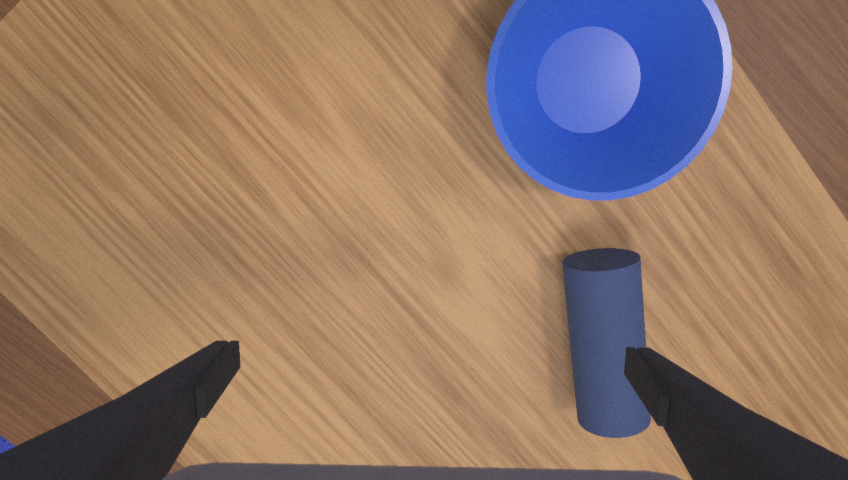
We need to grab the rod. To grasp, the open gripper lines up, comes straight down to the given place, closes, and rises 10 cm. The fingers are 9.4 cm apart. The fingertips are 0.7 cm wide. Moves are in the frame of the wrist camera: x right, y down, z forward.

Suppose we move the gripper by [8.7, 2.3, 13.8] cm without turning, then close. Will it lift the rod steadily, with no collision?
No.

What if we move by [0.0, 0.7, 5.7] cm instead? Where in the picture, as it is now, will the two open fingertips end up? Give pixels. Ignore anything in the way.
[290, 344] and [569, 348]

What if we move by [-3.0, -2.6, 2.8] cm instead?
[165, 248] and [488, 252]

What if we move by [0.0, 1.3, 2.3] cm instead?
[264, 384] and [597, 390]
